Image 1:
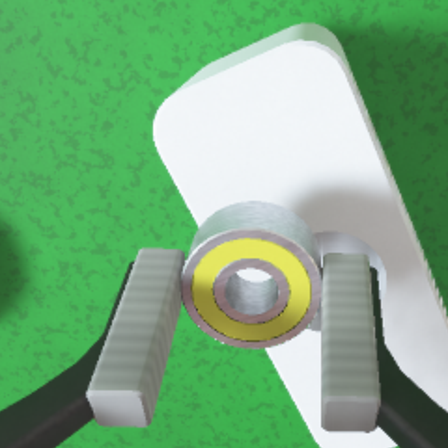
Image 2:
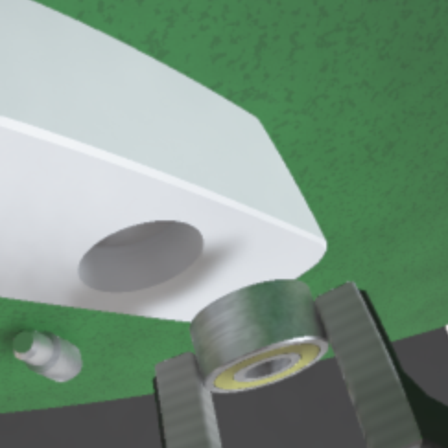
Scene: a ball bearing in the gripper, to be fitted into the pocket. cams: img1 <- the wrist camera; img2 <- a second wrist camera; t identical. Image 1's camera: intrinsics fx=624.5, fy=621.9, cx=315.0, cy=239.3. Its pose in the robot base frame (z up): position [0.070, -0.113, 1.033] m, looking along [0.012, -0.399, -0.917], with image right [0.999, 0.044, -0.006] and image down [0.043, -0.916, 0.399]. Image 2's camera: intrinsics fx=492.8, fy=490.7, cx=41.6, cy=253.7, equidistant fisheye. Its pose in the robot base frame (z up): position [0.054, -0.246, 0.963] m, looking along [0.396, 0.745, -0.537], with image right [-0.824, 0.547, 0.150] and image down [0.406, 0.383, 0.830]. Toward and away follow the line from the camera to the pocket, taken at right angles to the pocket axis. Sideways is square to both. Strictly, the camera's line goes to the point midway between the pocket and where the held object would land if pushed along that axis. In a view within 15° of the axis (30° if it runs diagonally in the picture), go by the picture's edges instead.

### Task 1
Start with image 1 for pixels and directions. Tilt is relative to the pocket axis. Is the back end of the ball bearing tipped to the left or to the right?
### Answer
right
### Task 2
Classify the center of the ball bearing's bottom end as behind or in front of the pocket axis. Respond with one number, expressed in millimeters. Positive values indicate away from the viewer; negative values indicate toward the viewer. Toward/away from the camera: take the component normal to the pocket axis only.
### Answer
-10.3
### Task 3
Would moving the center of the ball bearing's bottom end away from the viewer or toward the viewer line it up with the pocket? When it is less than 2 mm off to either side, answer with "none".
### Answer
away
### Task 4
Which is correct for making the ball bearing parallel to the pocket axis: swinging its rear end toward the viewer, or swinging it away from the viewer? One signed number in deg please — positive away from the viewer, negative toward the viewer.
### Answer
-3
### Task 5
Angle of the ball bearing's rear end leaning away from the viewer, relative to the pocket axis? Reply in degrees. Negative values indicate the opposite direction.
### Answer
+3
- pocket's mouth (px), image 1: (329, 284)
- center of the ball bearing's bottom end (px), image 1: (255, 260)
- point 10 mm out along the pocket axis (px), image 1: (330, 308)
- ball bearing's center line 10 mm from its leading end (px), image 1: (251, 289)
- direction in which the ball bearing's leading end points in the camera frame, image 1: [-0.02, -0.45, 0.90]
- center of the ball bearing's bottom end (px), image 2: (250, 313)
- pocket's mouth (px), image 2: (141, 260)
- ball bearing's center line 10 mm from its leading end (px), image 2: (266, 364)
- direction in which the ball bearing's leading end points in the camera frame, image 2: [-0.10, -0.82, 0.56]
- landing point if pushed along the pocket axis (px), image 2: (227, 252)
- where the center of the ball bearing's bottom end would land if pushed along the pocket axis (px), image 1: (262, 231)
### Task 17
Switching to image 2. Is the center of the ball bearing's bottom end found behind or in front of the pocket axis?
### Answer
behind
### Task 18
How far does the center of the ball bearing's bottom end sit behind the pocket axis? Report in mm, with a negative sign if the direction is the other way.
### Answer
+8.5
